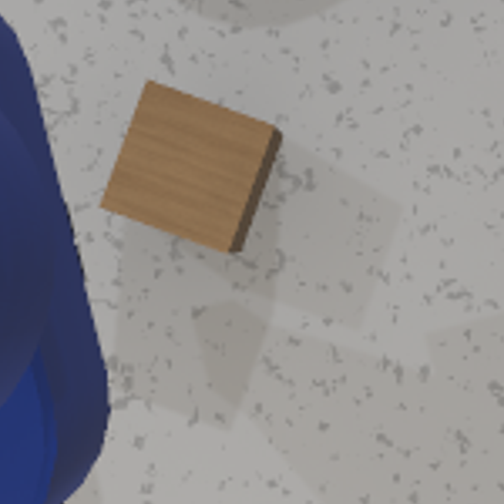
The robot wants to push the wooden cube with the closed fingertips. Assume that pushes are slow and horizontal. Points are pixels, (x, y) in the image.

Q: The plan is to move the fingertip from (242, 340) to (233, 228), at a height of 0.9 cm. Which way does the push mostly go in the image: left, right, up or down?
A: up

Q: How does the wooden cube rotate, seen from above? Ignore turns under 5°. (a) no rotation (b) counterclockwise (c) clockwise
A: b
